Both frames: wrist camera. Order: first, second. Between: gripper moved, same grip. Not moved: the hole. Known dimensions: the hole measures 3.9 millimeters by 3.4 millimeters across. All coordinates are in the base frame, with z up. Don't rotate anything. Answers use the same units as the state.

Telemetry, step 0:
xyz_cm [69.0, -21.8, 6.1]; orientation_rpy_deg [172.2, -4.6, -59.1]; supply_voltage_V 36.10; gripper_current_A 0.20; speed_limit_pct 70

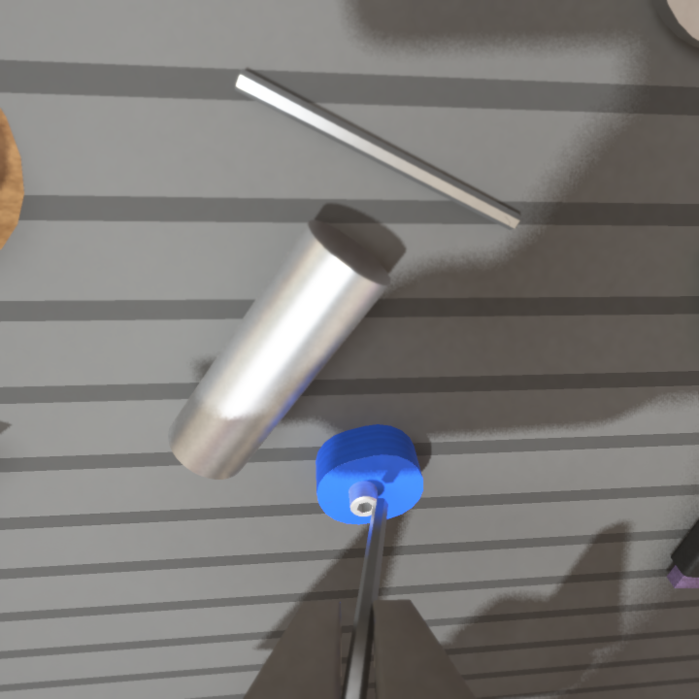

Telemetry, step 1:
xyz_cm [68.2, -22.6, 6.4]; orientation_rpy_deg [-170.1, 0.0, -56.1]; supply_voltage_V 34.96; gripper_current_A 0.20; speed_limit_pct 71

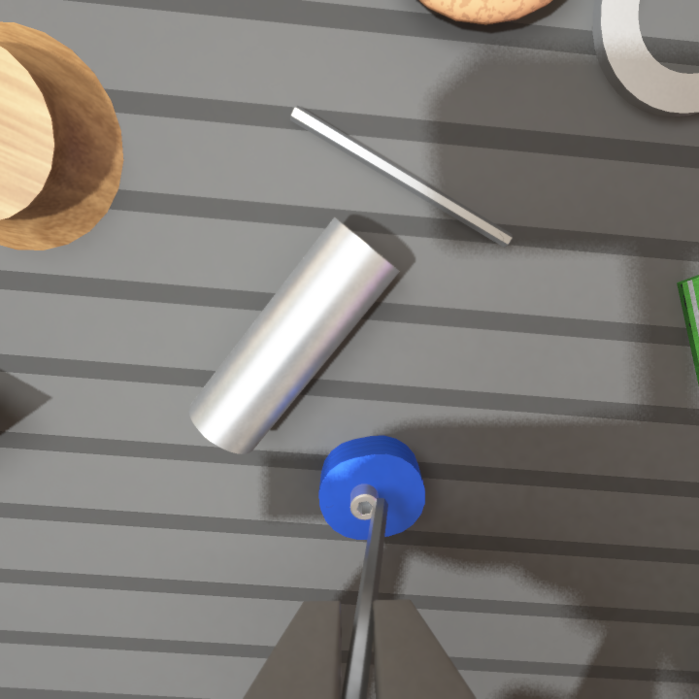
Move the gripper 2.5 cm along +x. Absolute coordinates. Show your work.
Now at [68.2, -22.6, 6.4]
Move by [2.5, 0.0, 0.0]
x: 68.2 + 2.5 = 70.7
y: -22.6 + 0.0 = -22.6
z: 6.4 + 0.0 = 6.4
Answer: [70.7, -22.6, 6.4]

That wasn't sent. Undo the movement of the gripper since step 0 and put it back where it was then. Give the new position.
[69.0, -21.8, 6.1]

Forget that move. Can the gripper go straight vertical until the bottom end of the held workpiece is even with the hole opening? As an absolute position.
[68.2, -22.6, 6.1]
